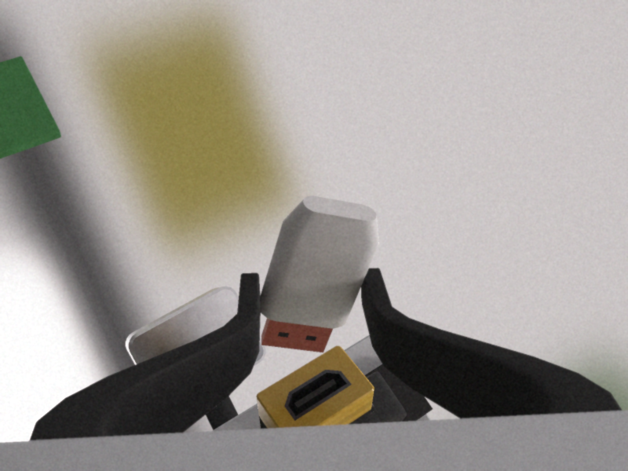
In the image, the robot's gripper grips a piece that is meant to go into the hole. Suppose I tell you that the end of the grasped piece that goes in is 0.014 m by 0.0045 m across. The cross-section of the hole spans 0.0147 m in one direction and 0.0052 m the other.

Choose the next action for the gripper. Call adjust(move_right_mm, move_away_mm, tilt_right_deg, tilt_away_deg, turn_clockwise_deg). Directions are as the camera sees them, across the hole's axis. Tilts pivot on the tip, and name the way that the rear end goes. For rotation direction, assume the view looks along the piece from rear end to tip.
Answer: adjust(5.2, -3.6, -16, -12, -31)

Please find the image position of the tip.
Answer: (291, 342)

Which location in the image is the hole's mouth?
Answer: (315, 391)

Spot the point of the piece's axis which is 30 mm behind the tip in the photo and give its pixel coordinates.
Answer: (329, 238)

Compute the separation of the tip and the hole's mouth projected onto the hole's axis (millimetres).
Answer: 16.6 mm

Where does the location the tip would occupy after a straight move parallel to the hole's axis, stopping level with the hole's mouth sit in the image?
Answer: (293, 378)
